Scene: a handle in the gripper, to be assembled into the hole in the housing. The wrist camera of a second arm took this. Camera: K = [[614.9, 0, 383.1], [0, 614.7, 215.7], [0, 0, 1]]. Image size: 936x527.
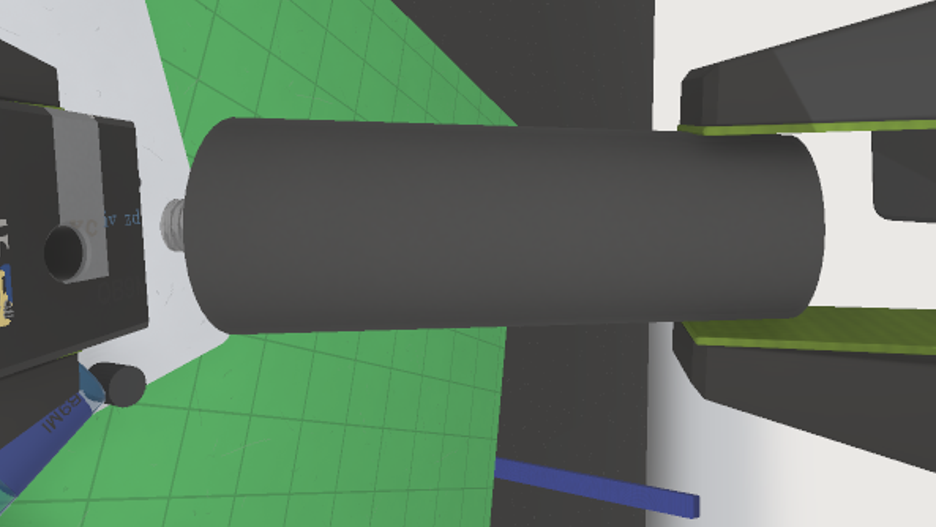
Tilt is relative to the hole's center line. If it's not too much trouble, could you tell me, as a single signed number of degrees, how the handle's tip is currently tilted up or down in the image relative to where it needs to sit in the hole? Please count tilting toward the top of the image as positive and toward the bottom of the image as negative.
+3°

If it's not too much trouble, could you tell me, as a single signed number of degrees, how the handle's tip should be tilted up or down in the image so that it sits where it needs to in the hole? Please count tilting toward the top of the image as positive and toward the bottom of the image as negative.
-3°

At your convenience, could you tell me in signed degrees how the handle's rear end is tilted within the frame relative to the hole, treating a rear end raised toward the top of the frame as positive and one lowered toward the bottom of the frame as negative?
-3°

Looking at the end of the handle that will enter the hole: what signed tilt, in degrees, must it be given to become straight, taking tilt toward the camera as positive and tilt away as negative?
-2°

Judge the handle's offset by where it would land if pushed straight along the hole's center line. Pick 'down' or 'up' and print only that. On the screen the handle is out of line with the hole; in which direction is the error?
up

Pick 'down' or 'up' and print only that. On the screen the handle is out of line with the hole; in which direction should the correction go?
down
